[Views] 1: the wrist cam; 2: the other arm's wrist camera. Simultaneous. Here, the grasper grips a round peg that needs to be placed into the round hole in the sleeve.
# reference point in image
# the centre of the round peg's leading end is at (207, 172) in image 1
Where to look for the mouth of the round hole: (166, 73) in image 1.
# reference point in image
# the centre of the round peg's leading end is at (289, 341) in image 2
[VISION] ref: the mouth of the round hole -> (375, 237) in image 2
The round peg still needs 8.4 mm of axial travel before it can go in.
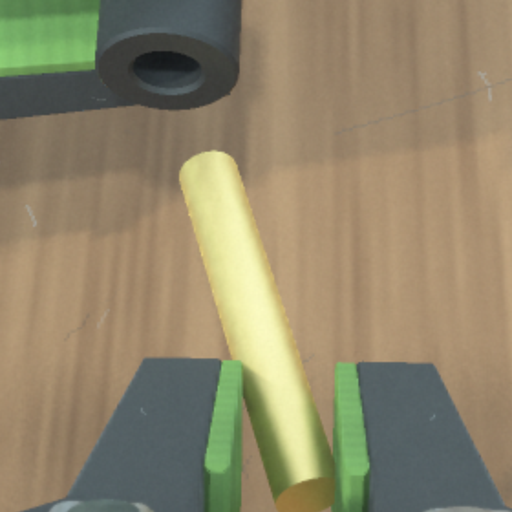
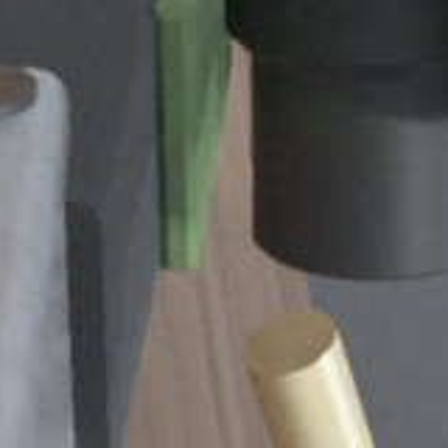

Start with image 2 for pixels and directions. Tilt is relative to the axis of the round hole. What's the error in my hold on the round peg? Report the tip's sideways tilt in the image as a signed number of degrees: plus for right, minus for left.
-14°
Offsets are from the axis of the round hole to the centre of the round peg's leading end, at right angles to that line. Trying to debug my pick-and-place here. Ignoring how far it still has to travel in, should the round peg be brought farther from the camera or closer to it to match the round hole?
Closer
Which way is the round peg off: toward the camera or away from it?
Away from the camera, 4.4 mm.
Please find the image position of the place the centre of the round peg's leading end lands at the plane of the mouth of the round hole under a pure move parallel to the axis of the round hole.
(288, 212)
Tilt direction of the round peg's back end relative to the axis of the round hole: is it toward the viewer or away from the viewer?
away
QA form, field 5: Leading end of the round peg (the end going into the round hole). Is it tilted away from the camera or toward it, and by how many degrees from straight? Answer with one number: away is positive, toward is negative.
-16°
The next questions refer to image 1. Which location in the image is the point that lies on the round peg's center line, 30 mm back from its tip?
(280, 405)
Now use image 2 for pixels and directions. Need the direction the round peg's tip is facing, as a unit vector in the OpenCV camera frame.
[-0.24, -0.88, -0.41]
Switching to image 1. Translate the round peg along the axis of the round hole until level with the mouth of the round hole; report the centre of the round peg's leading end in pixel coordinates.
(211, 103)
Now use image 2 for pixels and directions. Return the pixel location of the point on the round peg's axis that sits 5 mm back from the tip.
(309, 403)
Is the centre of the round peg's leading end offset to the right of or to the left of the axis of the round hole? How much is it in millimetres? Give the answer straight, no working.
left, 5.3 mm
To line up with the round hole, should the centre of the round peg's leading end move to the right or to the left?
right
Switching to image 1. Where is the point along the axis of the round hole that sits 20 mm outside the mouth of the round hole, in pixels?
(155, 249)
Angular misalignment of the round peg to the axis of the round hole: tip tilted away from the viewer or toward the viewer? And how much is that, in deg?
away, 15 degrees
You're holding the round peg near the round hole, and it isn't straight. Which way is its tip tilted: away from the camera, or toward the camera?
away
